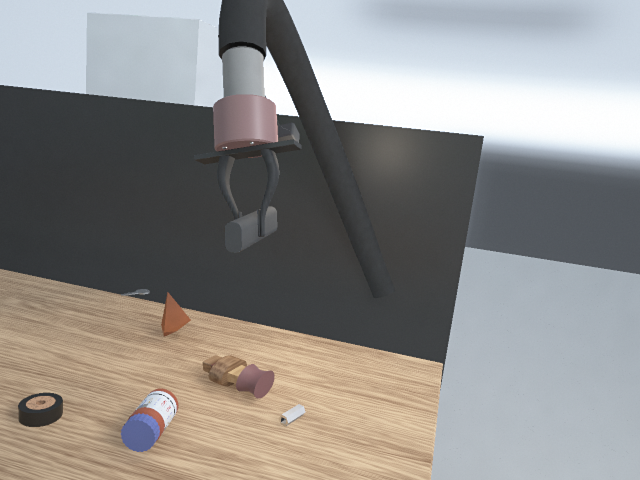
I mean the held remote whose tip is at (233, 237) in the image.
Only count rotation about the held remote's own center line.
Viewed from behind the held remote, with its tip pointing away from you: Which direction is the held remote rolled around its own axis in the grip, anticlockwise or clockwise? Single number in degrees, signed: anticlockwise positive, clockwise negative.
9.0
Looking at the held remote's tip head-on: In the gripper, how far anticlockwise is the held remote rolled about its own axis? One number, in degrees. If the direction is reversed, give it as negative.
-9.0
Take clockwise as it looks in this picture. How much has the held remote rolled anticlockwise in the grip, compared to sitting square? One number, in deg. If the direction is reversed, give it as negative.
-9.0
